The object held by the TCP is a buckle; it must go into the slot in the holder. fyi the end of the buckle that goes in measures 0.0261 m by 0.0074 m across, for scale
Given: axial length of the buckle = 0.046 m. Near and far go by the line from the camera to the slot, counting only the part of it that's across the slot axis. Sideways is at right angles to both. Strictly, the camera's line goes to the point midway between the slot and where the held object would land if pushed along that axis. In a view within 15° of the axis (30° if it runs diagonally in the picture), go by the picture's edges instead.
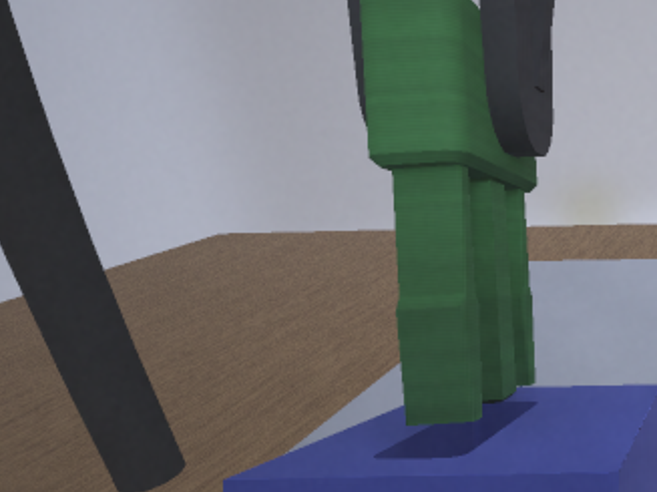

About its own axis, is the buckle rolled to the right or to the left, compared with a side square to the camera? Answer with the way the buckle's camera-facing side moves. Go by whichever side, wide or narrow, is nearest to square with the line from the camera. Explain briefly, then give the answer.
Across its leading end, its midline runs from (450, 402) to (510, 398)
Square to the camera, that would run from (447, 404) to (511, 397)
So it's rolled about 20° to the left
=> Left

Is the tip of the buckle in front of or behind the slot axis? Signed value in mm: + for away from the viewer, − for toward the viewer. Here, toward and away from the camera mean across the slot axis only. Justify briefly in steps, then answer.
Leading end at (480, 400), slot at (470, 424)
Gap along the axis ≈ 1.7 mm
Pushed straight in, it lands at (480, 414)
Its miss has a component of 9.0 px away from the viewer
Scale that way ≈ 1.69 px/mm
Offset = 9.0 / 1.69 = 5.3 mm
=> +5.3

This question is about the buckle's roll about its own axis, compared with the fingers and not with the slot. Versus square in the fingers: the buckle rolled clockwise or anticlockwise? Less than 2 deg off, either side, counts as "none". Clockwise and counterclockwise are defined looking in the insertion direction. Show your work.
Across its leading end, its midline runs from (450, 402) to (510, 398)
Square in the fingers, that would run from (450, 402) to (510, 398)
So it's rolled about 0°
=> none

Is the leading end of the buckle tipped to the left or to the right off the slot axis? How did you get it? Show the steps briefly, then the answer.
Leading end at (480, 400)
30 mm back along its center line: (466, 157)
If it were straight, that would be at (478, 157)
The difference has a component of 12.1 px to the left
At about 8.66 px/mm, that's 12.1 / 8.66 = 1.4 mm
Its back end leans asin(1.4 / 30) = 3° that way, so its leading end points to the right
=> Right

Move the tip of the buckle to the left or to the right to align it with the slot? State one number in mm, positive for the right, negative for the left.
-1.1

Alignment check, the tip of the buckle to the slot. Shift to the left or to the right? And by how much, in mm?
Left, 1.1 mm

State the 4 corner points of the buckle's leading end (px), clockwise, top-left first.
(404, 426), (483, 385), (536, 382), (475, 421)

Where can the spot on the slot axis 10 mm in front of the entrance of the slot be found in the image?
(469, 337)
